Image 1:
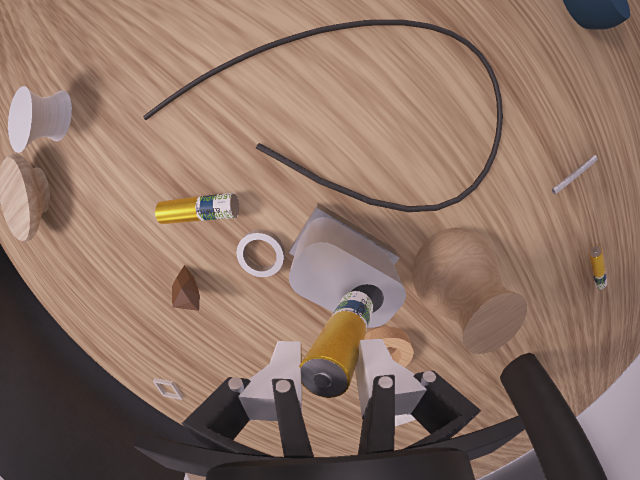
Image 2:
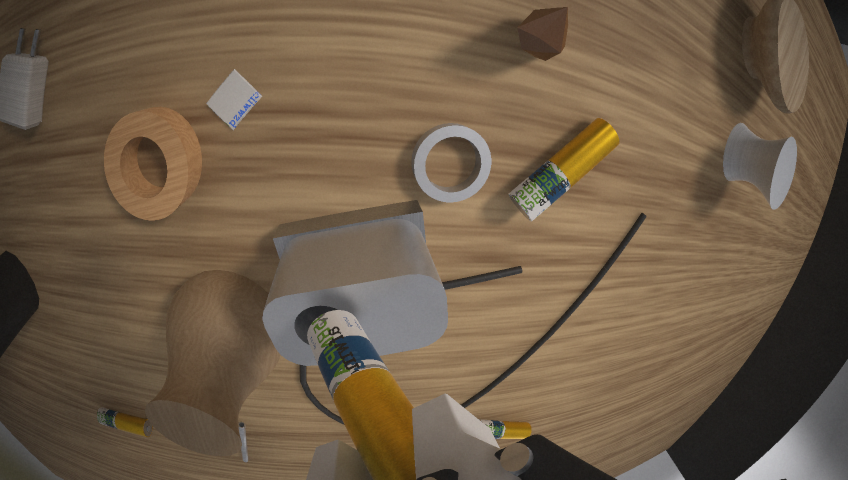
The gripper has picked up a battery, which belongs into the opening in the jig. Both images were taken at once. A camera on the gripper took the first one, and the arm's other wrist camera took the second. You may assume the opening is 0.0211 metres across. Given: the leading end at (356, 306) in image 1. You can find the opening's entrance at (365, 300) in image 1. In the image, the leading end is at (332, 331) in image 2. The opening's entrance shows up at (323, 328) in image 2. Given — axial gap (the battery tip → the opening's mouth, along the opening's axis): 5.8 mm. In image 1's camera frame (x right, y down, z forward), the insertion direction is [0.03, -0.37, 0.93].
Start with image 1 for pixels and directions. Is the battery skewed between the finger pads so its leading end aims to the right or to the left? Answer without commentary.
right
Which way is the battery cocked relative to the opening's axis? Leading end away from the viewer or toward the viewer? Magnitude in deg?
away, 15°
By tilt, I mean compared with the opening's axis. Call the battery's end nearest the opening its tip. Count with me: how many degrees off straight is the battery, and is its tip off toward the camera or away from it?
15 degrees, away from the camera.
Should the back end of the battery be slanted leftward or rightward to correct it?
It should be slanted rightward.
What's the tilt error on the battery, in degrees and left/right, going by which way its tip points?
12° right
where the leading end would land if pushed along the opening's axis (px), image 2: (333, 319)
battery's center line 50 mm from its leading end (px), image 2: (402, 455)
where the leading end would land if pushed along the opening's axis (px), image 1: (355, 300)
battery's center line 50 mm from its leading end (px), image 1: (334, 355)
